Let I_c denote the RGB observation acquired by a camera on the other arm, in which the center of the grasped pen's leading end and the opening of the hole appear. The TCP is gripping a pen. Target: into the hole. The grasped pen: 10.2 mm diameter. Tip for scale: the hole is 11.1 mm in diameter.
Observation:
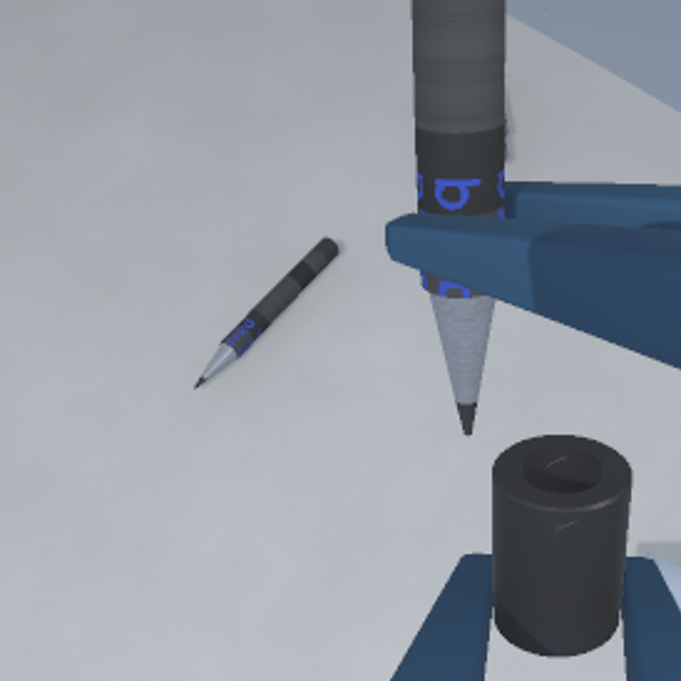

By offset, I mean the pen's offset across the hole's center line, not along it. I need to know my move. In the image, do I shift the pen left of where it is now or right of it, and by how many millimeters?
Right of it, 12.4 mm

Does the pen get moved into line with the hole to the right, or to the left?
right

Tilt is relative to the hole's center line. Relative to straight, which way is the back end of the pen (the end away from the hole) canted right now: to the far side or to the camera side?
Camera side

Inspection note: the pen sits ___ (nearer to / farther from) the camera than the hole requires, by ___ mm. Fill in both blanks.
Farther from, 4.4 mm

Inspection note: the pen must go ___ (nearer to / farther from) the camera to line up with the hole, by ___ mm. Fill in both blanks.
Nearer to, 4.4 mm

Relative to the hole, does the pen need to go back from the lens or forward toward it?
Forward toward the lens, 4.4 mm.
